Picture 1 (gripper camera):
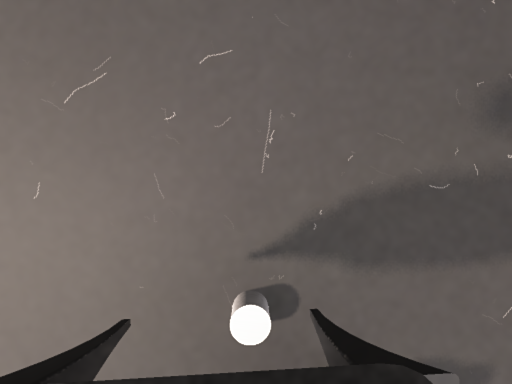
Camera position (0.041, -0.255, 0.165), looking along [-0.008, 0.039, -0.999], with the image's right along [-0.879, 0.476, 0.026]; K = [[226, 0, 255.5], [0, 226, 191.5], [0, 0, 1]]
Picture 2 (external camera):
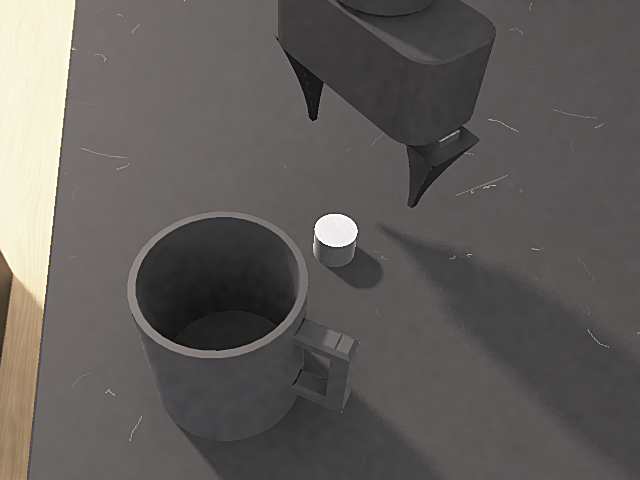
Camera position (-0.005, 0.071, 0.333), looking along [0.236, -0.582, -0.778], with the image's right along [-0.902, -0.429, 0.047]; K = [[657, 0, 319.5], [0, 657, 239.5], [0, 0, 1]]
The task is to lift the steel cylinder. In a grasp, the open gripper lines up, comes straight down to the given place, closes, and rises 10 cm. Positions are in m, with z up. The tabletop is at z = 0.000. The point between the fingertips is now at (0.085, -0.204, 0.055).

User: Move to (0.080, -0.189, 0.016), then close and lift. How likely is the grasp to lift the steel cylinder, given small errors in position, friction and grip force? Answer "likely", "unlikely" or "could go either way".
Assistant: unlikely

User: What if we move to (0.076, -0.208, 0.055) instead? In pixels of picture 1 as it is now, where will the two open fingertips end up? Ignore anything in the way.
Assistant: (142, 307) and (321, 297)

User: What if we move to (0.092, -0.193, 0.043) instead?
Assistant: (140, 332) and (302, 323)
